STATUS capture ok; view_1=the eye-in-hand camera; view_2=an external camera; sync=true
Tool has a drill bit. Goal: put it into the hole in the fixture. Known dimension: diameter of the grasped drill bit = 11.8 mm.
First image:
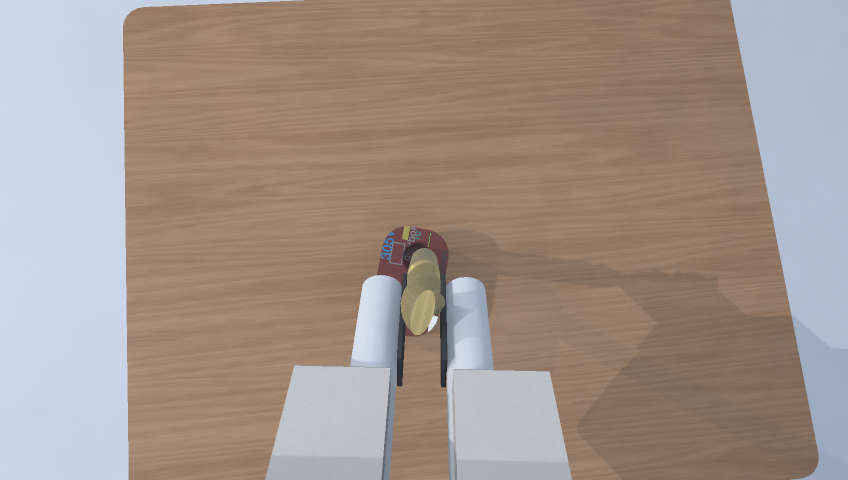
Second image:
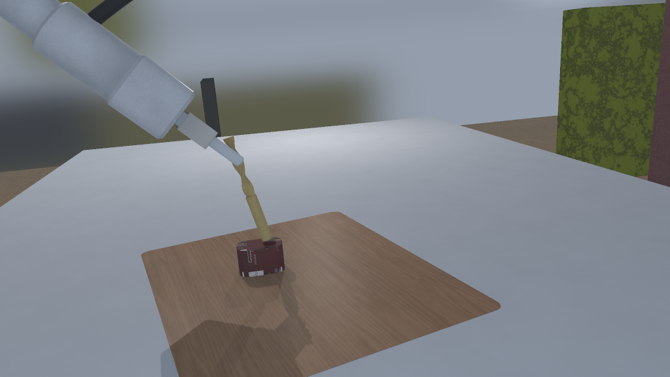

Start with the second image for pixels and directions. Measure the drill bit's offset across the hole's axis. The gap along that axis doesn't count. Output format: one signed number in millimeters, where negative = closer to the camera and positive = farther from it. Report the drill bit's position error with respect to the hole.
-3

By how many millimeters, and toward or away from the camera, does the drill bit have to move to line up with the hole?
3 mm away from the camera.

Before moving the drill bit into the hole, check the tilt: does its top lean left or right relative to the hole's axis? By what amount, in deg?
Left, 14°

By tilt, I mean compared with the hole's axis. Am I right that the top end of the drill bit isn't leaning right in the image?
Yes

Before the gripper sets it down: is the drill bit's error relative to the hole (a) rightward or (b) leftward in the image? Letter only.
b
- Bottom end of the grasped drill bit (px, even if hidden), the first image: x=424, y=260
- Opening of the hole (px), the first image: x=418, y=257
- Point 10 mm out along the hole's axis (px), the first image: x=419, y=254
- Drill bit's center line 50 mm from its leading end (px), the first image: x=423, y=275
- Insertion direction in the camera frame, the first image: [-0.08, 0.16, 0.98]
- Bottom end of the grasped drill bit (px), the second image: x=267, y=239
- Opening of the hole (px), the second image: x=269, y=243
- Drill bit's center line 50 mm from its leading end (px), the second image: x=251, y=197
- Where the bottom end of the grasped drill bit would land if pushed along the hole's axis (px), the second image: x=268, y=244
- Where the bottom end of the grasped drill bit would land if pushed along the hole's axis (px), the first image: x=423, y=262

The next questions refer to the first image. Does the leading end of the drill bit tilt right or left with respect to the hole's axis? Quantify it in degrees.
Right, 4°

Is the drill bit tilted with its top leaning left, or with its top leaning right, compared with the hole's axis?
Left
